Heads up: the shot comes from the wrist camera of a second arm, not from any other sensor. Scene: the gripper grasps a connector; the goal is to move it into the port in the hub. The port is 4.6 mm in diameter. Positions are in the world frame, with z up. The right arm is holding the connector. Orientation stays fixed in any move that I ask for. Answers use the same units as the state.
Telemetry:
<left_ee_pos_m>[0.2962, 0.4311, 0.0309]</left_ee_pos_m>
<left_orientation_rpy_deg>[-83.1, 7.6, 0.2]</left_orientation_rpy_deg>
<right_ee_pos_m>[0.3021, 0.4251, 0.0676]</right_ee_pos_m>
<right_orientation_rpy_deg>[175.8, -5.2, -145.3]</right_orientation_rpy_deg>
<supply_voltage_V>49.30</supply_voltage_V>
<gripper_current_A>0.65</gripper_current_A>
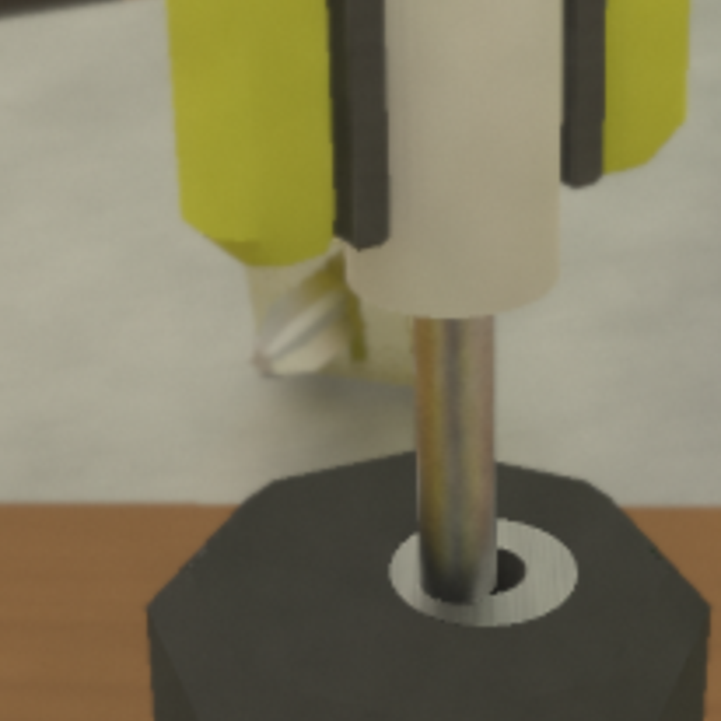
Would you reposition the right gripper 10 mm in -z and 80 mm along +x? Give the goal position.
[0.3821, 0.4251, 0.0576]
